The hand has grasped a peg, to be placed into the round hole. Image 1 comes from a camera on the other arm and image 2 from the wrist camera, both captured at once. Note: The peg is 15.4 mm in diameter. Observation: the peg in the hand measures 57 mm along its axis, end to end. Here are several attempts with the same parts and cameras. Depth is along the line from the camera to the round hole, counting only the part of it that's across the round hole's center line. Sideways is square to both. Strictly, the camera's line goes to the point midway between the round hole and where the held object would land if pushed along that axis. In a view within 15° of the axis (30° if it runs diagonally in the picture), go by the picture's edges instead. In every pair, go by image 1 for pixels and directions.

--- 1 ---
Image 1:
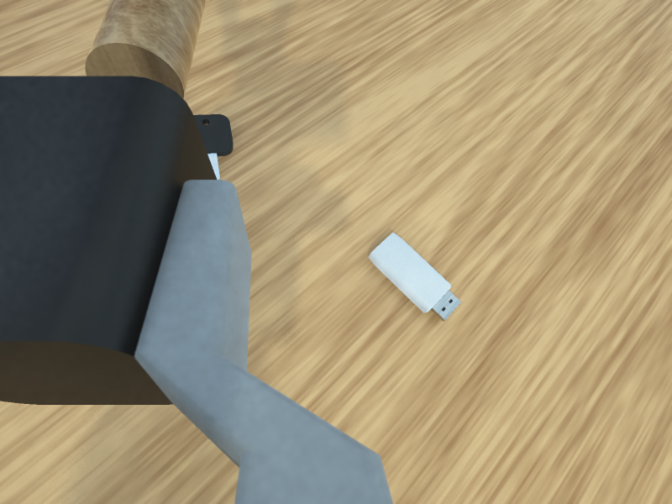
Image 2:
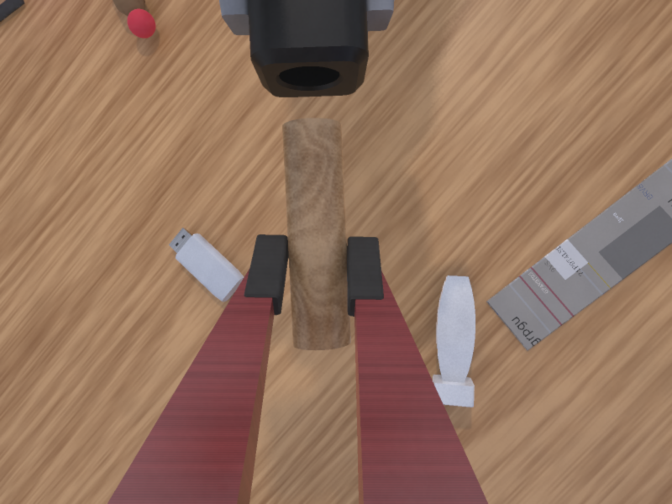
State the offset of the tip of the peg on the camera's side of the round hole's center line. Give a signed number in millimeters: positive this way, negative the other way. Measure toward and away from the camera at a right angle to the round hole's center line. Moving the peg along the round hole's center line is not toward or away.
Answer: 0
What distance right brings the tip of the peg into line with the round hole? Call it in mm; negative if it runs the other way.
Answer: 0
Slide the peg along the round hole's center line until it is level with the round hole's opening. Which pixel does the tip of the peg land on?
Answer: (119, 137)
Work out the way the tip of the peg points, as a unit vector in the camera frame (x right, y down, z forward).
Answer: [0.00, 0.88, -0.48]

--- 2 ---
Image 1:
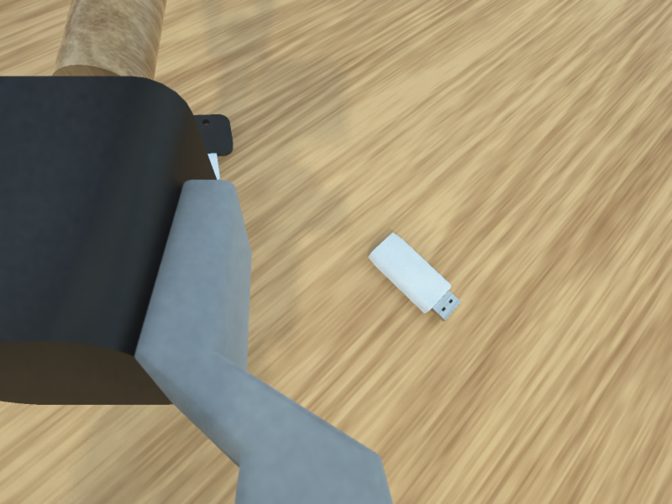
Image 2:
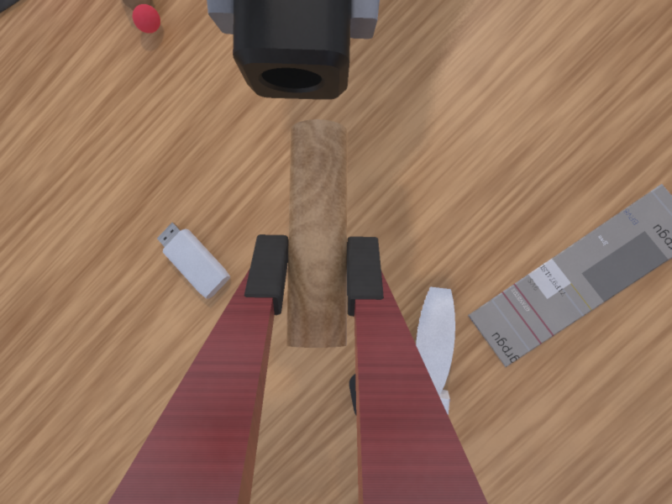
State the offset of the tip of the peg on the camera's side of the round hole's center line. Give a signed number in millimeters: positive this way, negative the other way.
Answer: -7
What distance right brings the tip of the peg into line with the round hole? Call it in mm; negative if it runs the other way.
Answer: +4
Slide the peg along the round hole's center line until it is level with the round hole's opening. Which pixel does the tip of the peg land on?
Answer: (82, 151)
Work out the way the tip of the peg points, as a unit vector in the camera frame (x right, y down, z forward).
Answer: [0.01, 0.93, -0.36]

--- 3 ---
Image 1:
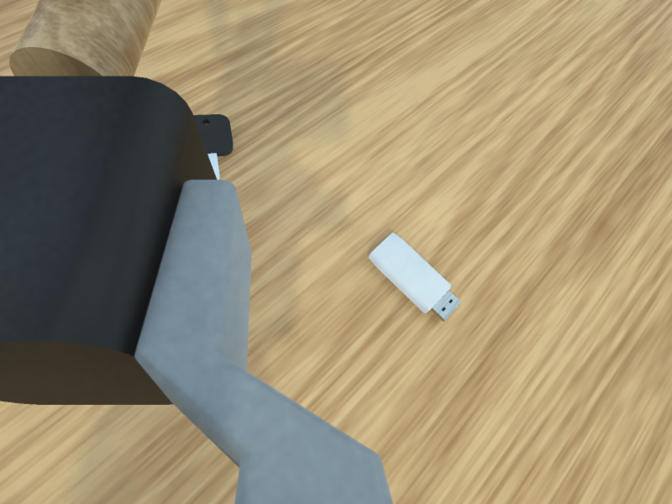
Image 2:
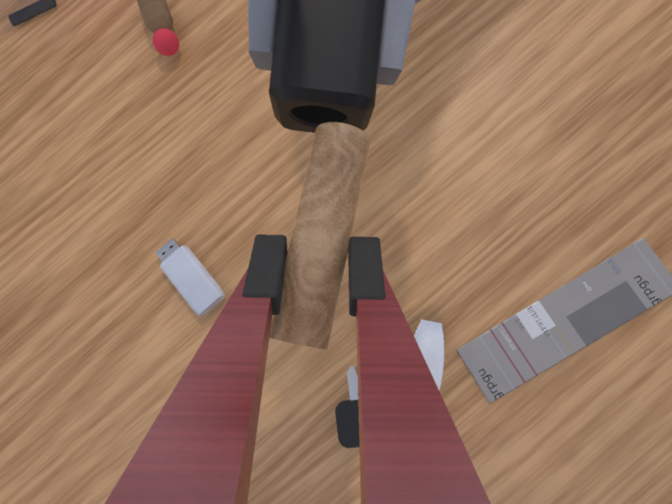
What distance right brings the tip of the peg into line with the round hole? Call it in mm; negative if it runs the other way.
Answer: +8
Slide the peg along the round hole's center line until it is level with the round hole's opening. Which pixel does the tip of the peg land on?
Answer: (56, 116)
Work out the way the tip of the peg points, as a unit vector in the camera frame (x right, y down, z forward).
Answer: [-0.12, 0.92, -0.37]

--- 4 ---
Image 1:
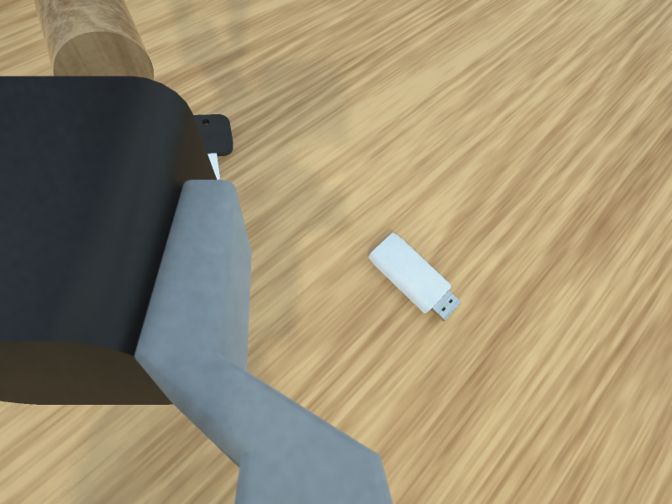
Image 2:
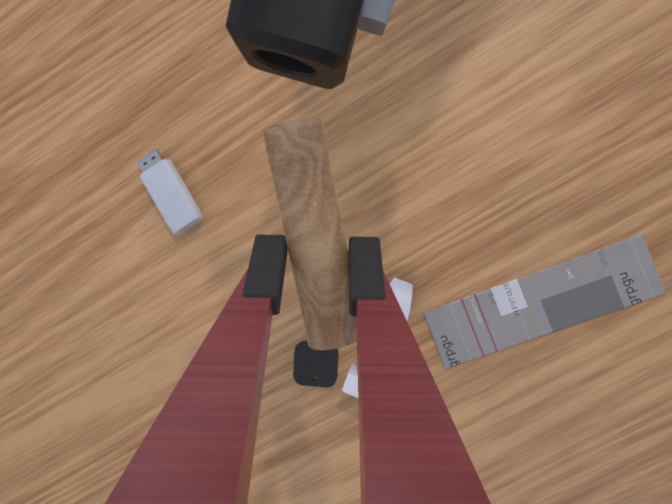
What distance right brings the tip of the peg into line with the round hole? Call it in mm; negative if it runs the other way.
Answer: +5
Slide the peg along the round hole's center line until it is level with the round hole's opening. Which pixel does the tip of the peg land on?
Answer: (84, 136)
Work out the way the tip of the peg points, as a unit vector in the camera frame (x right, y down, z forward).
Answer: [0.44, 0.79, -0.43]
